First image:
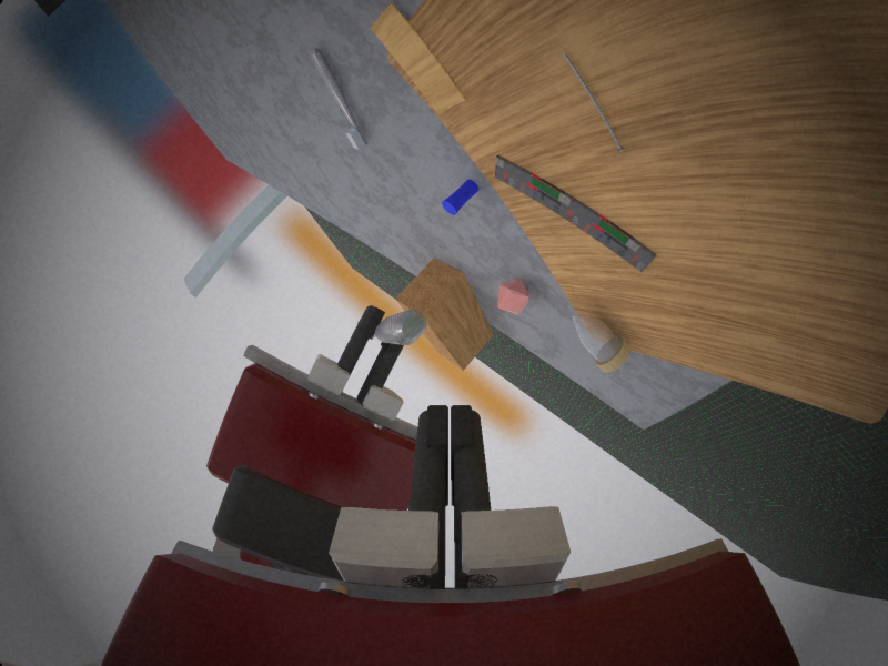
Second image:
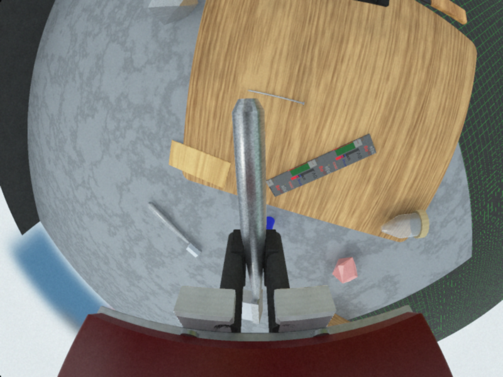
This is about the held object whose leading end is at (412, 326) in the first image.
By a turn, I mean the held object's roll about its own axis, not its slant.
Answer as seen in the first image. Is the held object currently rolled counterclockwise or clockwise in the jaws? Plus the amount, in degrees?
clockwise, 14°
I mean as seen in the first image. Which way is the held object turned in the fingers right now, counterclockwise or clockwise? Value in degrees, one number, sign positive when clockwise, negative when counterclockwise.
+14
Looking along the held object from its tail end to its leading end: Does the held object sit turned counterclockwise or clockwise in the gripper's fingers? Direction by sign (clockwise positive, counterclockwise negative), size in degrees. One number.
-14
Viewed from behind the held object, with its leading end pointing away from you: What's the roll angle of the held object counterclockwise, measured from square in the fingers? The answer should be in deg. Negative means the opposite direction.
+14
